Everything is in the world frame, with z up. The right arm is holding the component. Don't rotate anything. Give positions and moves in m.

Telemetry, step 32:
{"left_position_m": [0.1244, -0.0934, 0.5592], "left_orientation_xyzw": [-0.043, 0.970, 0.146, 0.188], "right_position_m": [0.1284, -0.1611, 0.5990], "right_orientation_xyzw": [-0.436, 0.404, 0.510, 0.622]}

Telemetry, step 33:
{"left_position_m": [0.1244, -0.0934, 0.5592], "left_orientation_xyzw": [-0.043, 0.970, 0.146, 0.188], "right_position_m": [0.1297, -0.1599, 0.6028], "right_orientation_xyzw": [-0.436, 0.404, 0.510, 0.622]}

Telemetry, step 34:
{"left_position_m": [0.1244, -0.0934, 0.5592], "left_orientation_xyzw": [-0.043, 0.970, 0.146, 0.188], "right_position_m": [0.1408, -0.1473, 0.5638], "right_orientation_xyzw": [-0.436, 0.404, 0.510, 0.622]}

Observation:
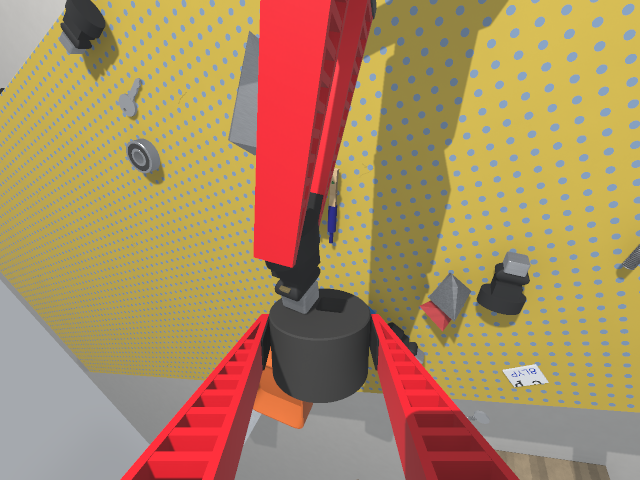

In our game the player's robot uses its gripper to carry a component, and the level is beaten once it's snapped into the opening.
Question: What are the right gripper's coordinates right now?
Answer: [0.1408, -0.1473, 0.5638]
